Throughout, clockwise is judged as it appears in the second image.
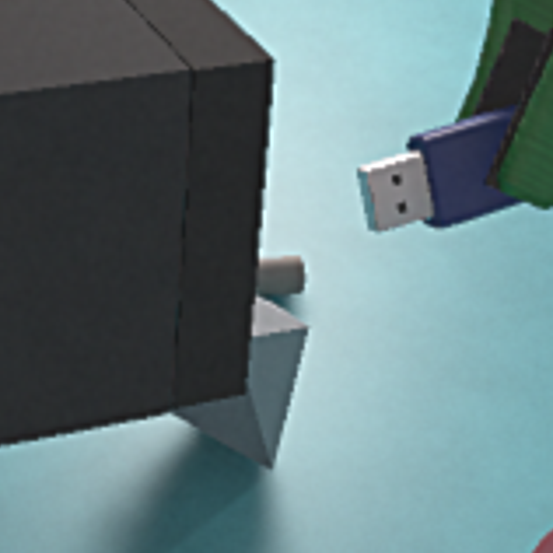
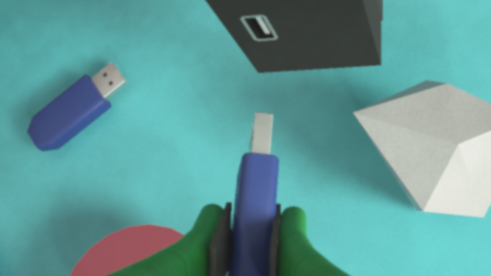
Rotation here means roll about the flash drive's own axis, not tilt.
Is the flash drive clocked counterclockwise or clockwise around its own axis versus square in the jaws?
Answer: Clockwise
